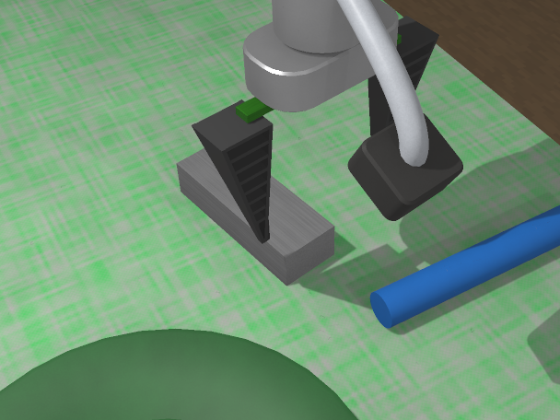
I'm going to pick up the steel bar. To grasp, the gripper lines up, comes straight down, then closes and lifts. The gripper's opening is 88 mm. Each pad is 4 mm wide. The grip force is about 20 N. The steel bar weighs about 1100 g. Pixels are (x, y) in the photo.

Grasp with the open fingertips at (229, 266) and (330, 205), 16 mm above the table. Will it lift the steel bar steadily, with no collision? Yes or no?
No
